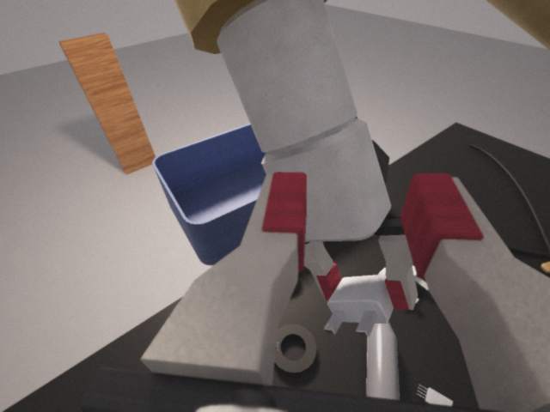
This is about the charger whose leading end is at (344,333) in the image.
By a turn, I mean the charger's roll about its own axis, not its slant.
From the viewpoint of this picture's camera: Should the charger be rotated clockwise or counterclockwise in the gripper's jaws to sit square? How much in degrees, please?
Clockwise, 9°

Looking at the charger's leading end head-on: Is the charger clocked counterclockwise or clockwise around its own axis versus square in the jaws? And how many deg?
Counterclockwise, 9°

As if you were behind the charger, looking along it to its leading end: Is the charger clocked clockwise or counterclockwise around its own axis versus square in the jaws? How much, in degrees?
Clockwise, 9°
